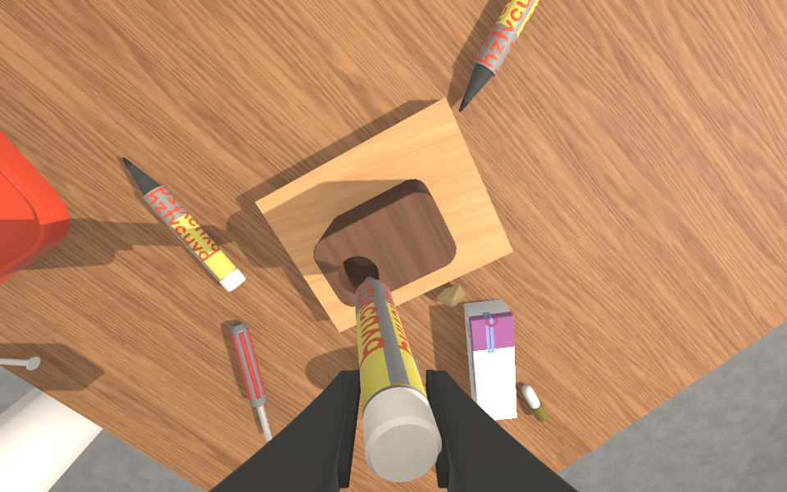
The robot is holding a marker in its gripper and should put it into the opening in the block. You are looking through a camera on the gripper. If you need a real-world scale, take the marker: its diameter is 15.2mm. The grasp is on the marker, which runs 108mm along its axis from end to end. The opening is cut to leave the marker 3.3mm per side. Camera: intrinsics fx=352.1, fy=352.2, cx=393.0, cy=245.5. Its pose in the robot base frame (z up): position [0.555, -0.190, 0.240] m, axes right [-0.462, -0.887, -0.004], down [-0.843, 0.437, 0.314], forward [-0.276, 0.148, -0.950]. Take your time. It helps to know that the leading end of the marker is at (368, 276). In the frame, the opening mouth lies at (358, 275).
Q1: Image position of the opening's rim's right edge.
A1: (378, 279)

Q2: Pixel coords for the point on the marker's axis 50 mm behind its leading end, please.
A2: (377, 321)

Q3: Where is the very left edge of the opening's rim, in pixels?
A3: (338, 271)

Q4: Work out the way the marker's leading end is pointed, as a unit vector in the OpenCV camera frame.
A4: [-0.13, -0.23, 0.96]

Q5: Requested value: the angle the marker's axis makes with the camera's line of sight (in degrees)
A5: 19°

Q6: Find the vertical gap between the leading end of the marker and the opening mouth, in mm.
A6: 12 mm

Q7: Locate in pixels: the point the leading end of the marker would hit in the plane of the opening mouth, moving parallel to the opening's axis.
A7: (370, 267)

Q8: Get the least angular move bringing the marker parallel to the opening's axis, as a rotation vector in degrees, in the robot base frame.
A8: [-9, -1, 0]

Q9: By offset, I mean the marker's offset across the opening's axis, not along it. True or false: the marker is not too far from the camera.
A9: True

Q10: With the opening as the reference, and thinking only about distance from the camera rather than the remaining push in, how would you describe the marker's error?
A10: Closer to the camera than the target

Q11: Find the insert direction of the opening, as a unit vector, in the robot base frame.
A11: [0.00, 0.00, -1.00]

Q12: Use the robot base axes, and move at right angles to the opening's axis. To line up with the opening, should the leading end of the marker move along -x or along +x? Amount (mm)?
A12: -x, 1 mm

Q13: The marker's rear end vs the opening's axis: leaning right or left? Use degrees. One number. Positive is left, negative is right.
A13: -6

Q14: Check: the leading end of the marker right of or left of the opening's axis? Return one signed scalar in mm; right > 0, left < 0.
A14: 5

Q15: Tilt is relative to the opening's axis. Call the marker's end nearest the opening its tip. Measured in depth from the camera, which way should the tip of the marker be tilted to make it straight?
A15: Toward the camera
